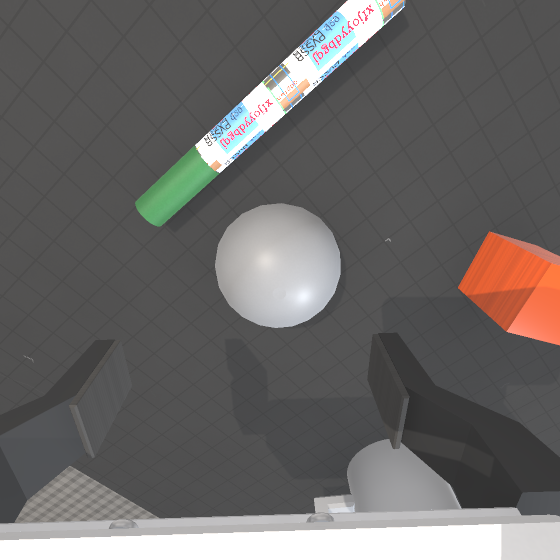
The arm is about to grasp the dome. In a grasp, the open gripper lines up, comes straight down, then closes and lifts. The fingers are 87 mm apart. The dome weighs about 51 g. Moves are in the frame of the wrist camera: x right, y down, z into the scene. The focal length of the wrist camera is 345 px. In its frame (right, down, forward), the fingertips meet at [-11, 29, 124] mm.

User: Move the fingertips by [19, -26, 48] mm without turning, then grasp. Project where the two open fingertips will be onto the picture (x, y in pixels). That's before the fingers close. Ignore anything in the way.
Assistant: [208, 286] and [382, 282]

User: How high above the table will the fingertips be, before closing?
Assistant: 23 mm

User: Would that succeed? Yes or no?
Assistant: No

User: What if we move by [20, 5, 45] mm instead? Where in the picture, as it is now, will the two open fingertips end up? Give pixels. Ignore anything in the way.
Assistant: [209, 350] and [386, 346]

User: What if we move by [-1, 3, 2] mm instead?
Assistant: [127, 370] and [366, 364]

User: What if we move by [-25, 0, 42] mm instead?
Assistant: [113, 341] and [294, 337]
